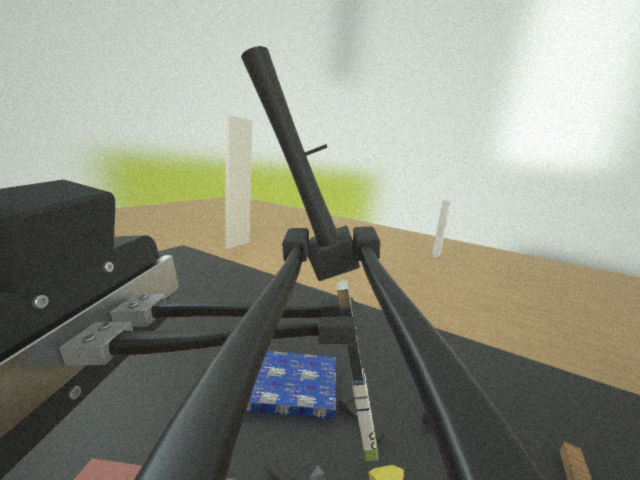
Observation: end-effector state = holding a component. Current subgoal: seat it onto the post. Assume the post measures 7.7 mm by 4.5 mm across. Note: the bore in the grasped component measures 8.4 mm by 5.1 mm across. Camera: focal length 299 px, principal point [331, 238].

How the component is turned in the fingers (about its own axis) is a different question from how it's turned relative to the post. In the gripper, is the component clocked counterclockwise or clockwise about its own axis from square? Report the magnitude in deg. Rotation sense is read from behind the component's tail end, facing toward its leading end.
0 deg
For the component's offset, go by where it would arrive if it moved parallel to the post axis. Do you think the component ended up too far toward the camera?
Yes
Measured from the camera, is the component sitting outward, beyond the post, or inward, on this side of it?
Inward
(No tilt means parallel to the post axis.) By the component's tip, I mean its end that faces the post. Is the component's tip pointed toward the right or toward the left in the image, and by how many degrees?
Toward the right, 11°
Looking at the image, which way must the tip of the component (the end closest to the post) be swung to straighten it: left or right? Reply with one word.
left
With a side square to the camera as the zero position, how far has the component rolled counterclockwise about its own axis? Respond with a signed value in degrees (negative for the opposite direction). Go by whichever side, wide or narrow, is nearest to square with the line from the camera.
-7
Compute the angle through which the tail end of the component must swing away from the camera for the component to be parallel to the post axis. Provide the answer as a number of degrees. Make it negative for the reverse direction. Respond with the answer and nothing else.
3
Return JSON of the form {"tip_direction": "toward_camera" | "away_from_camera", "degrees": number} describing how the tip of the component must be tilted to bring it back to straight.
{"tip_direction": "toward_camera", "degrees": 3}
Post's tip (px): [342, 285]
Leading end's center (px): [338, 264]
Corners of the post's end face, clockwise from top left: [337, 282], [347, 280], [347, 288], [336, 290]
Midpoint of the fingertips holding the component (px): [331, 237]
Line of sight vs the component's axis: 66 deg
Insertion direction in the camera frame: [0.17, 0.95, 0.28]
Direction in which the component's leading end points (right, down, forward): [0.35, 0.88, 0.32]
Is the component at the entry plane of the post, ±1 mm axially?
No
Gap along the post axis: 11 mm
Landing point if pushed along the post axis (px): [342, 290]
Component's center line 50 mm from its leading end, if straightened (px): [315, 130]
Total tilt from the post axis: 11 deg
